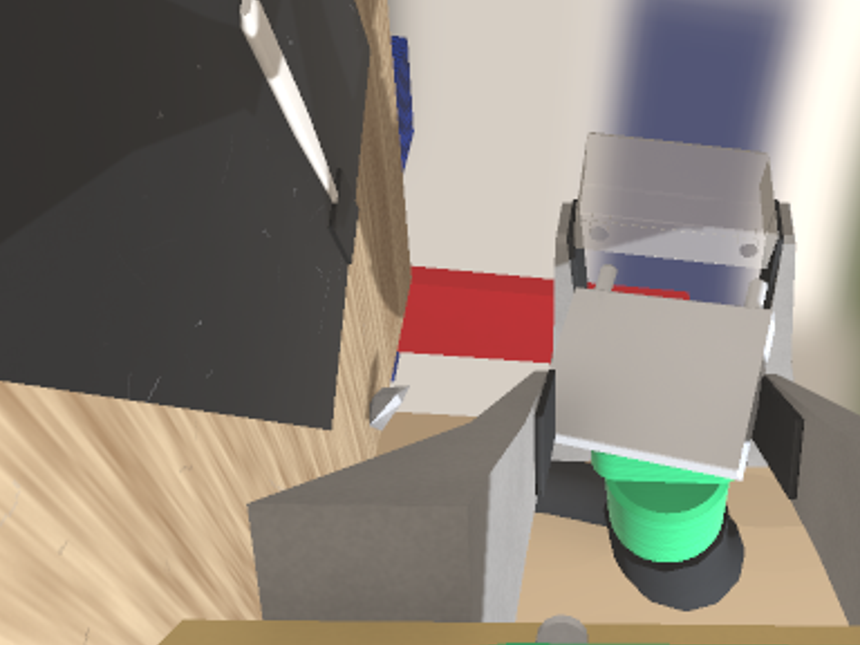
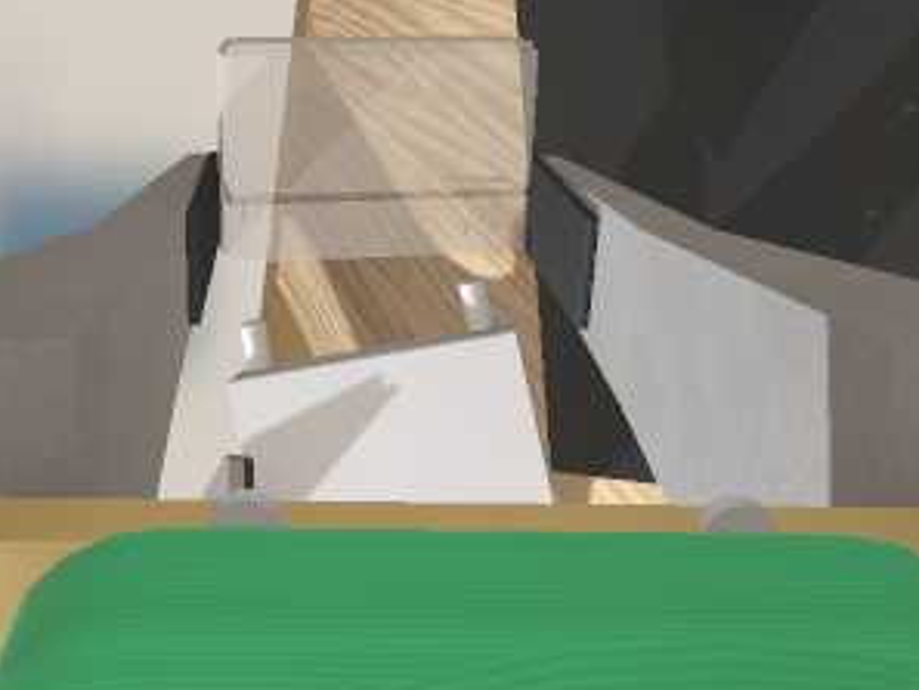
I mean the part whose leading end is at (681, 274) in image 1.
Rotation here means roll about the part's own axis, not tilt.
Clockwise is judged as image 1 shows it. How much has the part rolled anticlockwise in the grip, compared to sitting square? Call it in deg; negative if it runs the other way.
18
